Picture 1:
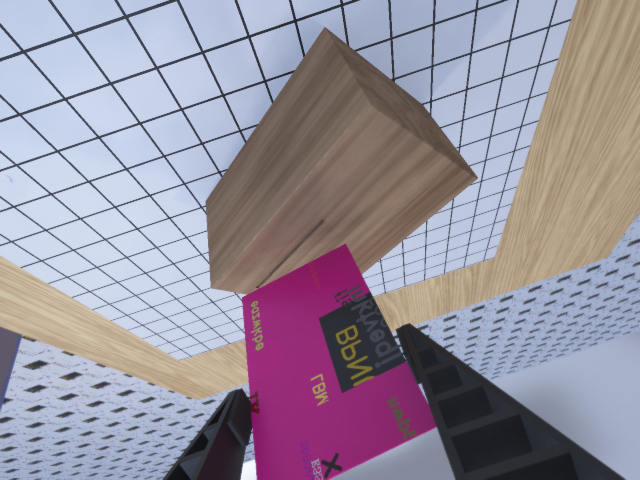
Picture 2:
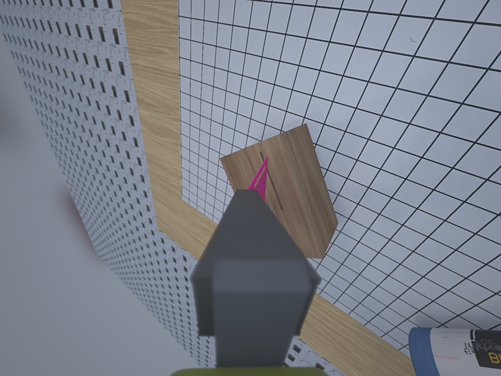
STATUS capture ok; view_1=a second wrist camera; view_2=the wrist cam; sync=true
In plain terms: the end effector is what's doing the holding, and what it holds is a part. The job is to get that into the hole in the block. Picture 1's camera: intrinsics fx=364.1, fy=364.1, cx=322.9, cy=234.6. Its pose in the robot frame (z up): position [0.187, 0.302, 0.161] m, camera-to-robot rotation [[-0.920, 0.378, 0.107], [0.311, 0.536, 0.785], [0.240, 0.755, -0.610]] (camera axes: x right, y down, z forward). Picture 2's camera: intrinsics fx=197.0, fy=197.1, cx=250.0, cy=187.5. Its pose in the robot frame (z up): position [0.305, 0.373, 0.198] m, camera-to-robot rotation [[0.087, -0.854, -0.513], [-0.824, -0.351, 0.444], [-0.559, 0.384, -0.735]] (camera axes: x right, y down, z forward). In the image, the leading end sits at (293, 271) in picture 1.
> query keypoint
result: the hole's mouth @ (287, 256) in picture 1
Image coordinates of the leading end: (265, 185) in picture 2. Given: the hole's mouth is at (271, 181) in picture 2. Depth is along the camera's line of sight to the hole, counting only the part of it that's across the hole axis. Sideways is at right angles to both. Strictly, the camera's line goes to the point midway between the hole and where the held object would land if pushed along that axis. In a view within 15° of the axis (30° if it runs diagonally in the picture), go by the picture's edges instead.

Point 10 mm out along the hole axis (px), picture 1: (291, 274)
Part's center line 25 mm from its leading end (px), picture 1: (304, 309)
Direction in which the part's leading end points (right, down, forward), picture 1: [-0.24, -0.54, 0.81]
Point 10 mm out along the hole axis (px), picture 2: (265, 185)
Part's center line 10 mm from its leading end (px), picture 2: (262, 191)
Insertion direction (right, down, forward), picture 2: [0.56, -0.38, 0.73]
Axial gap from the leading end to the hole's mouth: 7.6 mm
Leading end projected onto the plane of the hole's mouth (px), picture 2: (269, 181)
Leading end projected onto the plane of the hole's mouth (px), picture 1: (290, 257)

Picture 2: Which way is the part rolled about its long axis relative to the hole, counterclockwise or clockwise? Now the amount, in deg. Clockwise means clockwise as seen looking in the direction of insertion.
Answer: 30.8 deg clockwise

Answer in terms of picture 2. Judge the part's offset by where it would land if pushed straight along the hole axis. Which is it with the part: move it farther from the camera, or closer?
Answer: Move it closer to the camera, 1.6 mm.

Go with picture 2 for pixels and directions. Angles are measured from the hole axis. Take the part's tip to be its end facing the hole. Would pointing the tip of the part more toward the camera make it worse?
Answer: No

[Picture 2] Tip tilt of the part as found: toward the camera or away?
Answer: As found, the tip is tilted 5.3° away from the camera.

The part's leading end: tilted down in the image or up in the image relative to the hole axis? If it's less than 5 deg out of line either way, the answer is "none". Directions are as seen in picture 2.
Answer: Up
